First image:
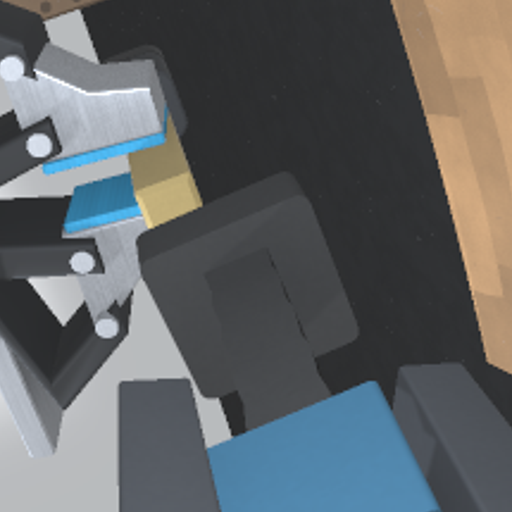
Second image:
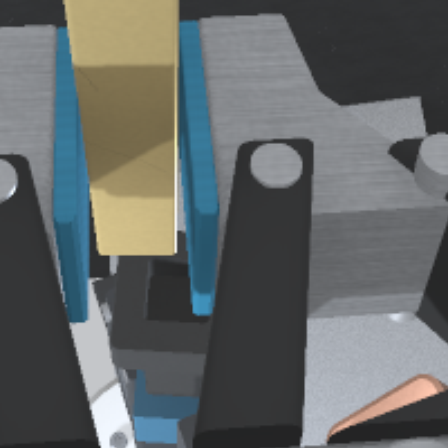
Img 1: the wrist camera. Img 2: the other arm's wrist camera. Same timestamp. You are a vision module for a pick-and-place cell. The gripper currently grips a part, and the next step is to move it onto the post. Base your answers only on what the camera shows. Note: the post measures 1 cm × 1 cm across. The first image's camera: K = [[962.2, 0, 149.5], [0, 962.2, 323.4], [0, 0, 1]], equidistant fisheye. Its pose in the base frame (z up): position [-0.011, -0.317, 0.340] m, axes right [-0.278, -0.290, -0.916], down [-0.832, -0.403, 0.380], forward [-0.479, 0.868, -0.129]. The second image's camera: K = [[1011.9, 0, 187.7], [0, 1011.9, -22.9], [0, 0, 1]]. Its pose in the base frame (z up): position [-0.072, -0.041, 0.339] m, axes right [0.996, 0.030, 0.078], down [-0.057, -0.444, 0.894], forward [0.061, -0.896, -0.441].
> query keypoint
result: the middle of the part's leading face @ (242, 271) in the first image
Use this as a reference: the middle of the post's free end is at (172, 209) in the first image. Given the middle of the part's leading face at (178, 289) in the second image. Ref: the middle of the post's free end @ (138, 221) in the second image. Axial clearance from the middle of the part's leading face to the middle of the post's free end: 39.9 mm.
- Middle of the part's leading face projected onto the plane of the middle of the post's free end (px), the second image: (179, 173)
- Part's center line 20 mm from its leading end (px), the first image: (271, 352)
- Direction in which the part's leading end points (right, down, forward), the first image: [-0.07, -0.48, 0.88]
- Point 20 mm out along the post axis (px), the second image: (142, 283)
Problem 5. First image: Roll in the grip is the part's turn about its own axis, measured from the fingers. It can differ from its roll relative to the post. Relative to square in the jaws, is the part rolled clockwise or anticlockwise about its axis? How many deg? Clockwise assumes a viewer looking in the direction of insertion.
24 degrees anticlockwise
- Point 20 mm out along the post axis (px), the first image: (186, 260)
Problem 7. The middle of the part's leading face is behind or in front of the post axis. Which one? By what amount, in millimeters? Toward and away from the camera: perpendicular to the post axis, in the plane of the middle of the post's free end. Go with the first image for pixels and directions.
6 mm in front
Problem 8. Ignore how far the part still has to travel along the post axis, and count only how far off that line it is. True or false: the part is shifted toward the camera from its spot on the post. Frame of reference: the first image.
True
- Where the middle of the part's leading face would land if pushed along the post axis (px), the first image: (201, 166)
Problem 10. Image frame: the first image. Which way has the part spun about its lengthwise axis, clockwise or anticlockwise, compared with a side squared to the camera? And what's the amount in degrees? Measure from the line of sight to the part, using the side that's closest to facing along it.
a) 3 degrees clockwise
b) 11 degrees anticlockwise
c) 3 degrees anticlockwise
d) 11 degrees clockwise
c
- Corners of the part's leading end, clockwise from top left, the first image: (131, 235), (290, 166), (345, 306), (197, 368)
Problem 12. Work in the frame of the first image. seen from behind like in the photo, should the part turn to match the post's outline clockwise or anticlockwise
clockwise
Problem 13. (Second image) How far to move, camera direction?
7 mm toward the camera.
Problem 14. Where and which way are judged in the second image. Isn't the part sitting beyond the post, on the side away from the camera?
Yes
